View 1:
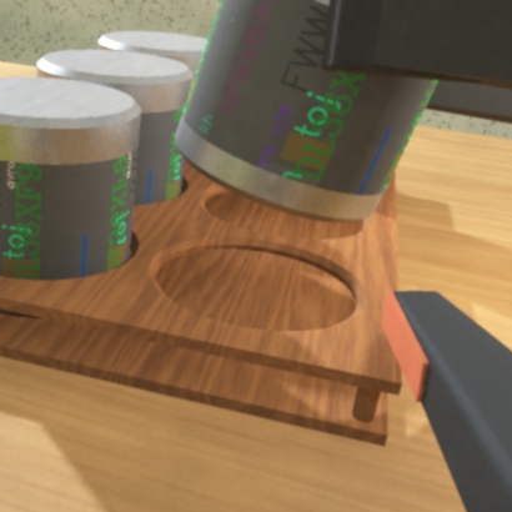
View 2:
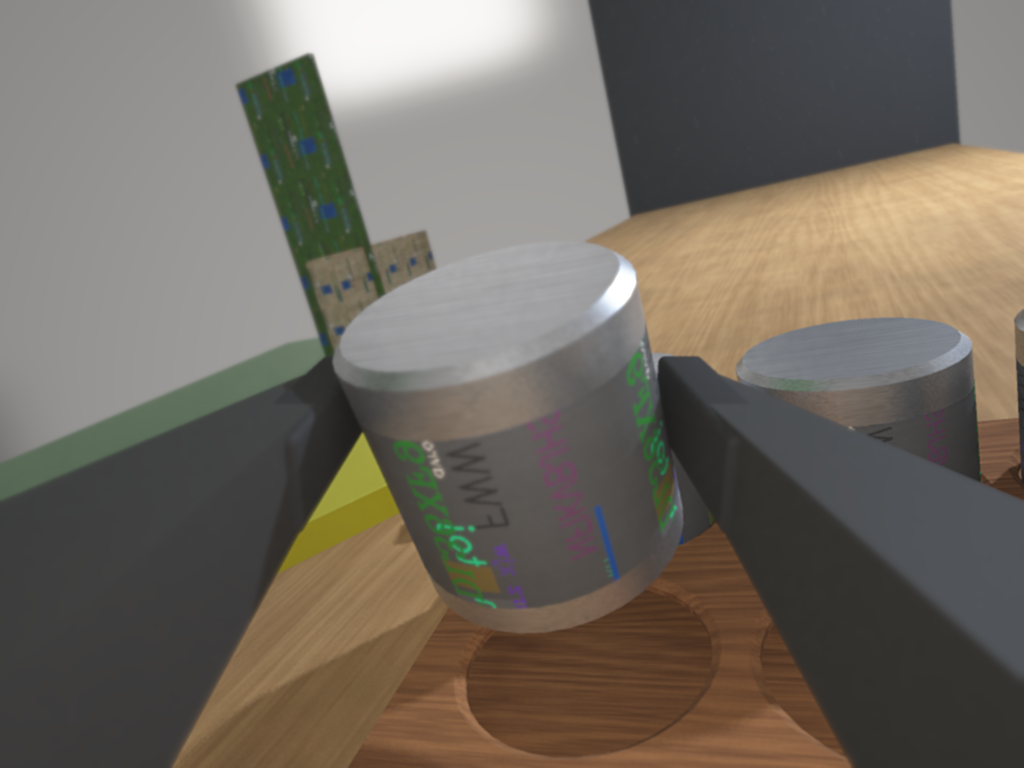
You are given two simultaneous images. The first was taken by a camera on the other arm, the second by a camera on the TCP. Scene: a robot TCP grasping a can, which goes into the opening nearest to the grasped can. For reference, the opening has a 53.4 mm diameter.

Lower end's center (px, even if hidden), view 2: (554, 534)
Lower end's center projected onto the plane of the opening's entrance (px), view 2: (583, 647)
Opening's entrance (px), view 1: (256, 278)

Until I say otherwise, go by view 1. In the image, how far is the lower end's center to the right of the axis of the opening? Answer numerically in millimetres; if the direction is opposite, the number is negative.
-0.3
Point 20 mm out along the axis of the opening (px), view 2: (562, 568)
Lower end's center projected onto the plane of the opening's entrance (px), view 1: (254, 278)
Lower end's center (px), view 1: (271, 177)

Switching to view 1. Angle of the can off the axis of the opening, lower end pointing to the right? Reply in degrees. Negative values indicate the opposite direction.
-12.6
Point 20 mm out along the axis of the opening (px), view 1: (267, 207)
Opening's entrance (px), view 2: (583, 648)
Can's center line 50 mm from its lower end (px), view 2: (483, 315)
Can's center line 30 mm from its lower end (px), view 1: (319, 59)
